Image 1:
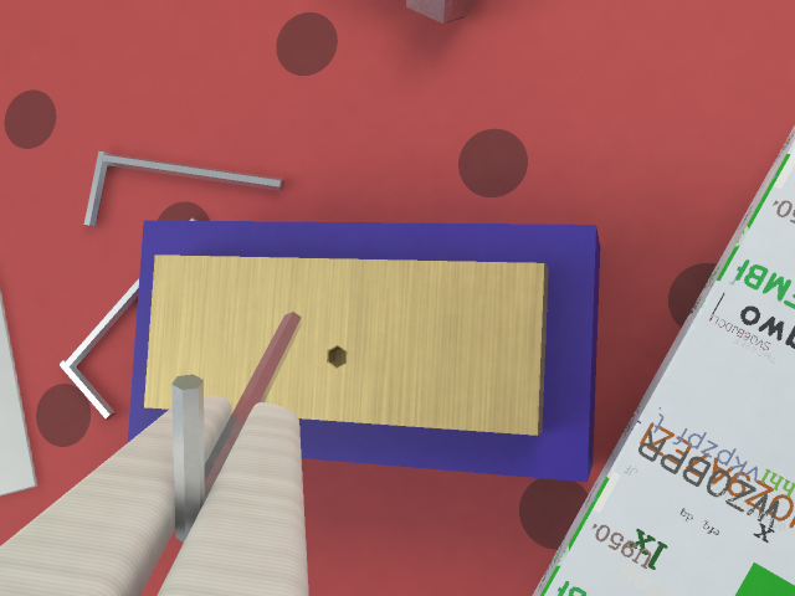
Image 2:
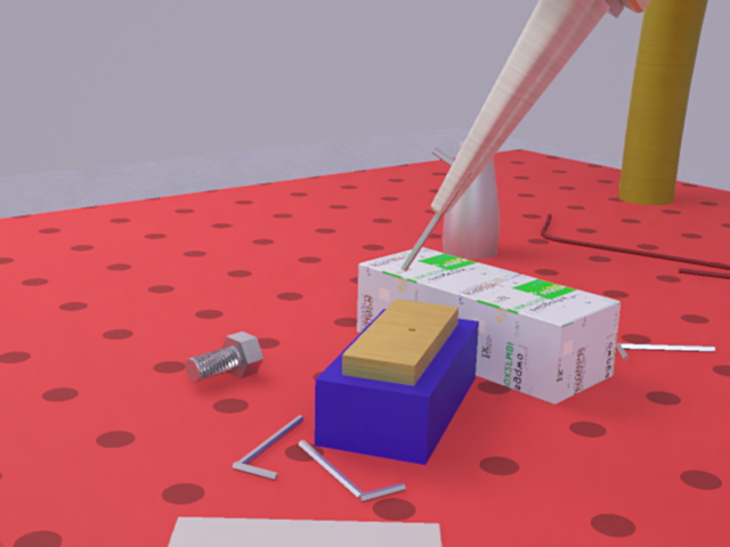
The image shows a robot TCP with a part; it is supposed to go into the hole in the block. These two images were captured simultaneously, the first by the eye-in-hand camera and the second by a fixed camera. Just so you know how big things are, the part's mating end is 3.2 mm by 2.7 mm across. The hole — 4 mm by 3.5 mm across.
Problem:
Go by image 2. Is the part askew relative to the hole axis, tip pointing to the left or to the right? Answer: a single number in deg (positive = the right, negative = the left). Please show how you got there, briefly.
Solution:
Tip at (403, 269)
20 mm back along its center line: (428, 232)
If it were straight, that would be at (405, 225)
The difference has a component of 23.2 px to the right
At about 2.33 px/mm, that's 23.2 / 2.33 = 10.0 mm
Its back end leans asin(10.0 / 20) = 30° that way, so its tip points to the left
Answer: -30
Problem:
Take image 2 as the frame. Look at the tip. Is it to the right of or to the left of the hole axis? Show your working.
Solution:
Tip at (403, 269), hole at (412, 329)
Gap along the axis ≈ 26.6 mm
Pushed straight in, it lands at (401, 327)
Its miss has a component of 11.4 px to the left
Scale that way ≈ 2.26 px/mm
Offset = 11.4 / 2.26 = 5.0 mm
Answer: Left
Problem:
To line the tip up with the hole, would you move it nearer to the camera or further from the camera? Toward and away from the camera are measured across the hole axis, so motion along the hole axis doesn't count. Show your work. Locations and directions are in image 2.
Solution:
Image 2: tip at (403, 269), hole at (412, 329)
Image 1: tip at (293, 319), hole at (336, 356)
Let g be the gap along the axis, d the offset away from image 2's camera, and s the offset to the right in image 2
s ≈ -5.0 mm
In image 2 it looks 25.8 mm out along the axis: 0.94 g + 0.34 d = 25.8
In image 1 it looks 7.3 mm out along the axis: 0.32 g - 0.91 d - 0.25 s = 7.3
Solving: g = 26.5 mm, d = 2.7 mm
Answer: Nearer
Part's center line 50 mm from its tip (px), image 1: (191, 520)
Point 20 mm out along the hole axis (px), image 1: (298, 354)
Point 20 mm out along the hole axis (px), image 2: (414, 286)
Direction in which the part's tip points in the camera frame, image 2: [-0.52, 0.81, 0.27]
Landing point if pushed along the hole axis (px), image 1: (344, 328)
